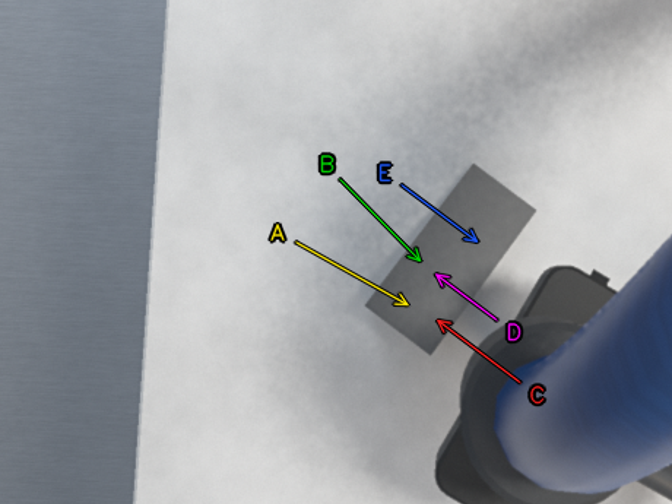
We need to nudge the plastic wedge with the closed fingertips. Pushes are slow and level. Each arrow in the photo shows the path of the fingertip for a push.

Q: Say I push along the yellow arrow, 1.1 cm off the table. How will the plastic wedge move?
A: It slides, and turns counterclockwise by about 20° (seen from above).
